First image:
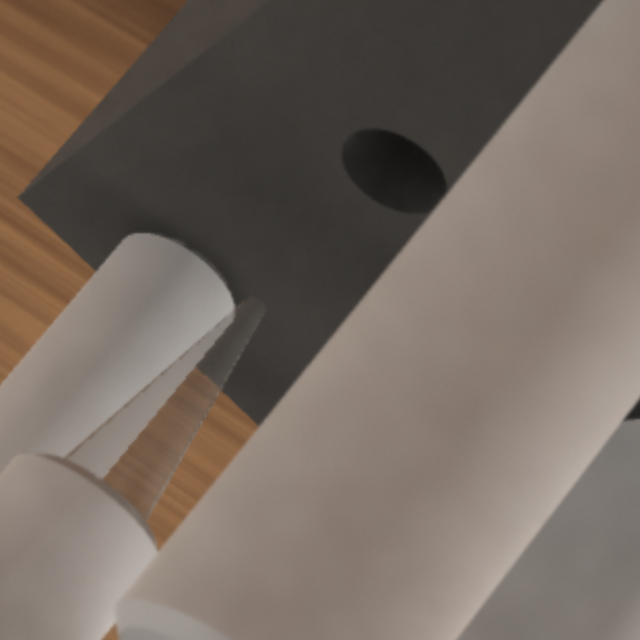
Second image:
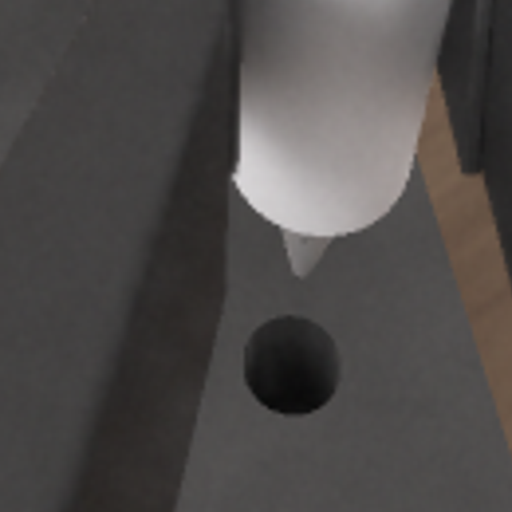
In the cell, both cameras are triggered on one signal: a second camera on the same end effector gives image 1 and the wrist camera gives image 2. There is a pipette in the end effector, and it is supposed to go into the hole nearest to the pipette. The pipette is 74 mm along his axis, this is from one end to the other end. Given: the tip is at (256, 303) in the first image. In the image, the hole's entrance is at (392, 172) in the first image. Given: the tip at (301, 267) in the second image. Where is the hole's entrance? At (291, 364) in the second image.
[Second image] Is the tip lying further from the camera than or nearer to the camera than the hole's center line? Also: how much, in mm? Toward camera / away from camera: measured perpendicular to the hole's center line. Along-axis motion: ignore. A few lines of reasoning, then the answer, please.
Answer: The second image: tip at (301, 267), hole at (291, 364)
The first image: tip at (256, 303), hole at (392, 172)
Let g be the gap along the axis, d the offset away from the second image's camera, and s the offset to the right in the second image
s ≈ -0.4 mm
In the second image it looks 7.9 mm out along the axis: 0.34 g + 0.94 d = 7.9
In the first image it looks 13.4 mm out along the axis: 0.83 g + 0.44 d - 0.35 s = 13.4
Solving: g = 14.3 mm, d = 3.2 mm
So: further, 3.2 mm
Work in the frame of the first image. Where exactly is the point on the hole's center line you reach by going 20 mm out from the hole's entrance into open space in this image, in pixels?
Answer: (242, 356)
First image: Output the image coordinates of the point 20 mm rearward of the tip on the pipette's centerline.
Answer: (104, 490)
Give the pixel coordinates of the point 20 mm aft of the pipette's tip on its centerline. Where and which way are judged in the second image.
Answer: (316, 162)
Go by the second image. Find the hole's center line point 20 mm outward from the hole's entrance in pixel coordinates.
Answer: (304, 277)
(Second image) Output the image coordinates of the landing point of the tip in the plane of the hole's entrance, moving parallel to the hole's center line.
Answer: (292, 329)
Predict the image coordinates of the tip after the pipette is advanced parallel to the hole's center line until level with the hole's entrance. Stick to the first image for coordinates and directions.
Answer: (361, 176)
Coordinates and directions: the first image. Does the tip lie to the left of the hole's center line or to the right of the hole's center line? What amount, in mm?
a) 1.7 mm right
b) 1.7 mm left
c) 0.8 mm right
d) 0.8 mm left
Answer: b
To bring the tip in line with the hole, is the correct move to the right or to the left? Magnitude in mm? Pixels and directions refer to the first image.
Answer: right, 1.7 mm
